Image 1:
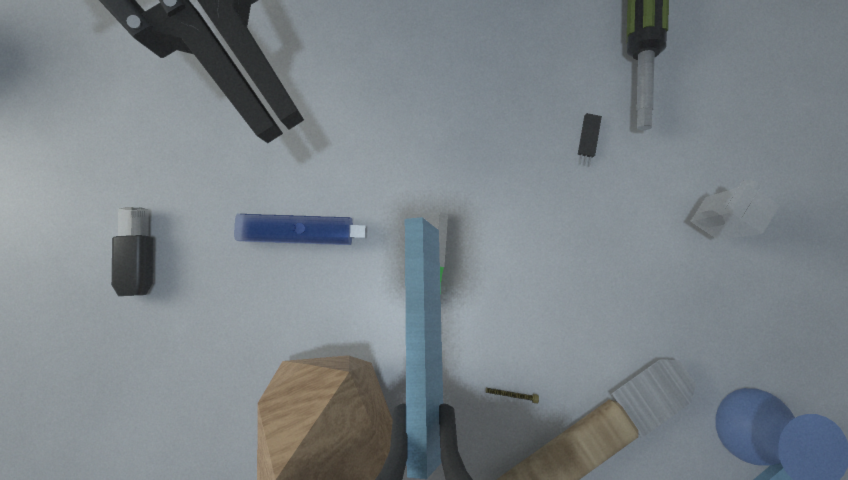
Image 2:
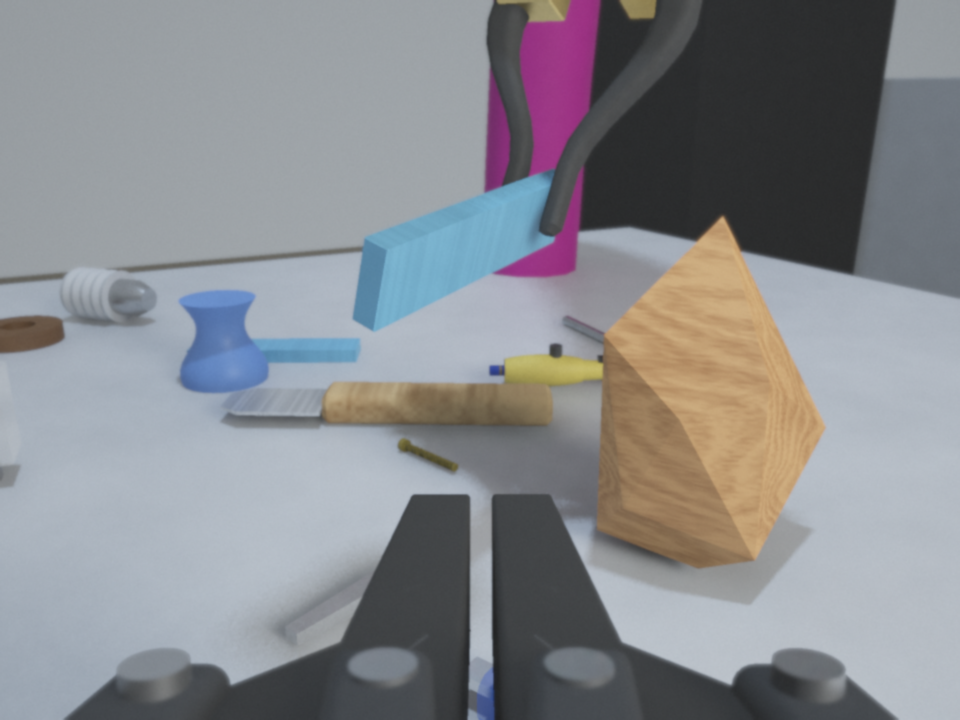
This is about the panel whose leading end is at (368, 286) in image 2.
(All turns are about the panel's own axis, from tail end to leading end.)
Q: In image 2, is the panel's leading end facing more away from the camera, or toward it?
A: toward
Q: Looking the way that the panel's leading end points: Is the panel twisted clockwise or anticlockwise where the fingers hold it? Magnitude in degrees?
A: 18° anticlockwise
